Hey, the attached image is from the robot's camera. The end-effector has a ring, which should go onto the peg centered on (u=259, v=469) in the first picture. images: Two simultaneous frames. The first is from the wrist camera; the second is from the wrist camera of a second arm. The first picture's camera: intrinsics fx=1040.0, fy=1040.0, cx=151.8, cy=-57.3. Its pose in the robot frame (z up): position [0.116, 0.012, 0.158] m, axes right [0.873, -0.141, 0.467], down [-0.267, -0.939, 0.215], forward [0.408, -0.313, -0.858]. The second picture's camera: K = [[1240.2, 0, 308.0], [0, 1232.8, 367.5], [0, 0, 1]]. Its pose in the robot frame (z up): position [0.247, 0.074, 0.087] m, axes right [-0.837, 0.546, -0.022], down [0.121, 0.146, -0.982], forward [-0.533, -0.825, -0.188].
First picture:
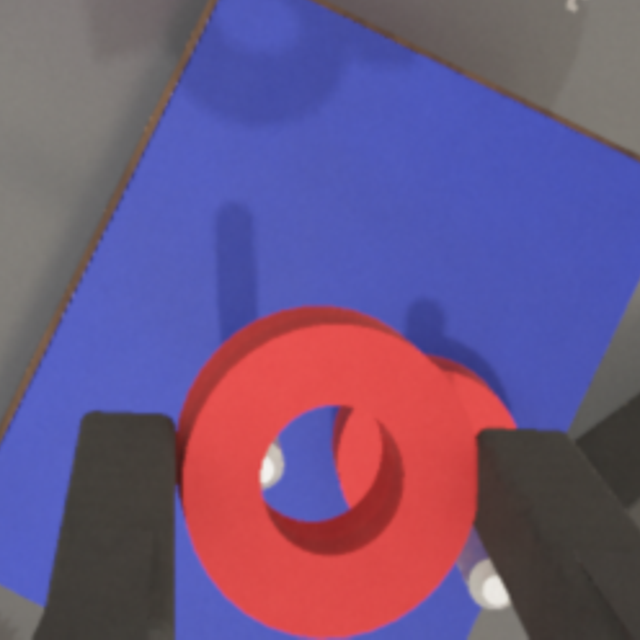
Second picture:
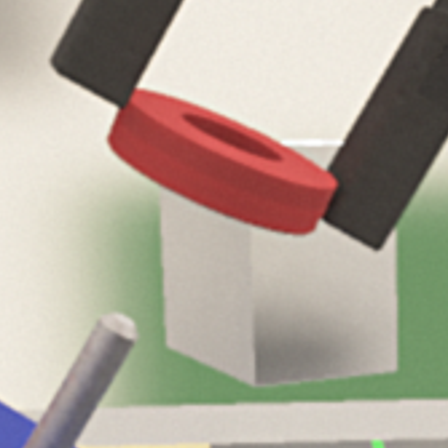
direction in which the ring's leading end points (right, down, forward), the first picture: [-0.11, 0.06, 0.99]
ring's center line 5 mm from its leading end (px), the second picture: (226, 151)
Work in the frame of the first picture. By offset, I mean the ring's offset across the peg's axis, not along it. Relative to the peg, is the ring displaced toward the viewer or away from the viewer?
Toward the viewer
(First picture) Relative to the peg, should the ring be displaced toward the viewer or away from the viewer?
Away from the viewer
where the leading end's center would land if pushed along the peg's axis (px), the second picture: (116, 346)
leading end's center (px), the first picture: (314, 450)
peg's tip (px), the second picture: (124, 319)
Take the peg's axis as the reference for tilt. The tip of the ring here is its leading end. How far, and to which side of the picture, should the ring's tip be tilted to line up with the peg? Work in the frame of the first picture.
8° to the right
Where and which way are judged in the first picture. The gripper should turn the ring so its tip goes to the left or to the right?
So the tip goes to the right.
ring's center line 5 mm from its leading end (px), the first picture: (327, 470)
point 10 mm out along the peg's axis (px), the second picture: (156, 265)
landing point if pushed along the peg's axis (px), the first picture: (287, 358)
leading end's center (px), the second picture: (211, 184)
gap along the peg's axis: 27.2 mm
